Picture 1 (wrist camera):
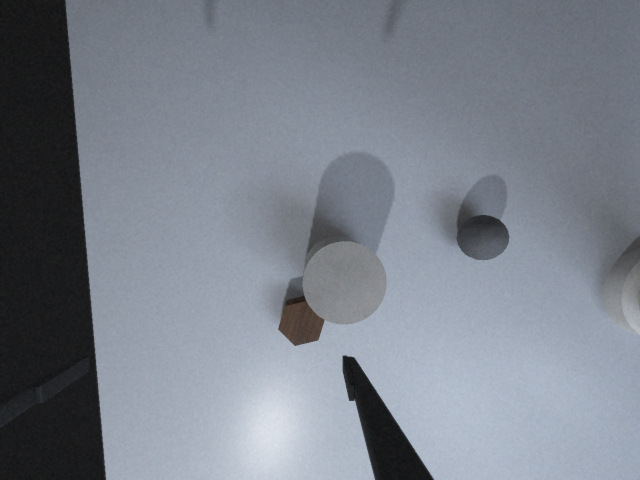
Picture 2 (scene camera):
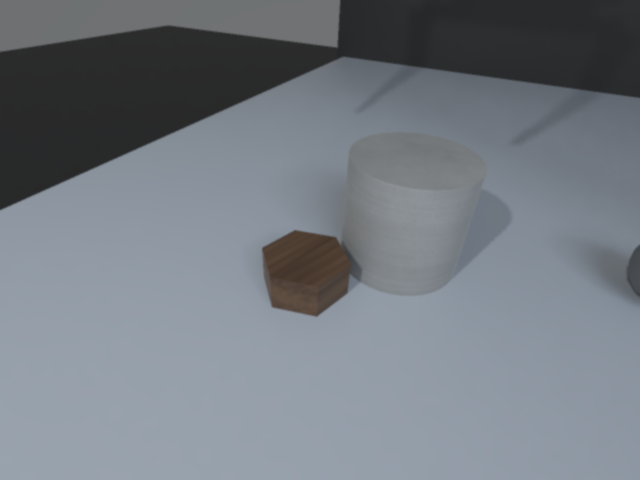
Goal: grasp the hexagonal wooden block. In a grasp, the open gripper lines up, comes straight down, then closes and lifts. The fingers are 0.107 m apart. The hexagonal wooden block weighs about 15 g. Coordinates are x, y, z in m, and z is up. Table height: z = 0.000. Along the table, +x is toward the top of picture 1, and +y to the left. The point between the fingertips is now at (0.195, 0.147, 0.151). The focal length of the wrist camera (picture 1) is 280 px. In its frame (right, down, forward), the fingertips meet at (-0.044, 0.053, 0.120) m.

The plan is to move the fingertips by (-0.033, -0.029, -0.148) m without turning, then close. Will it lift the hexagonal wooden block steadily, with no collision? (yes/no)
yes
